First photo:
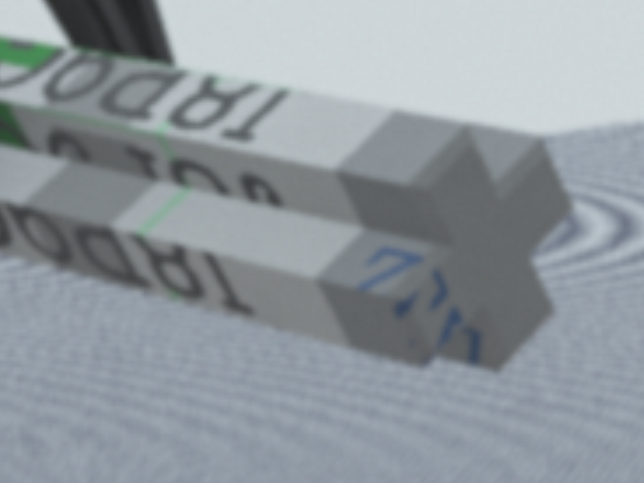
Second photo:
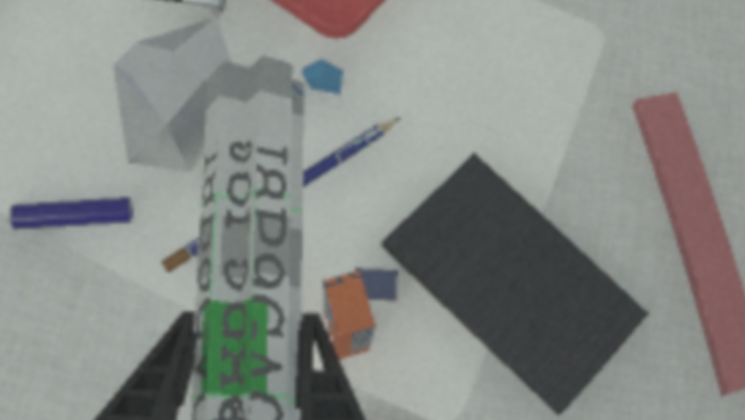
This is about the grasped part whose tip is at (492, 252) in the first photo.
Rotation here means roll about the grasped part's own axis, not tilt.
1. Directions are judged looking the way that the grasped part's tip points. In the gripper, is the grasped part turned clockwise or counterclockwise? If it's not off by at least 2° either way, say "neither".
Clockwise

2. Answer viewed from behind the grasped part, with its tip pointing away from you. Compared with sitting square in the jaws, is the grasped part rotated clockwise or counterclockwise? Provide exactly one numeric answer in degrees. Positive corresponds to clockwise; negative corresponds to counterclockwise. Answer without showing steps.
30
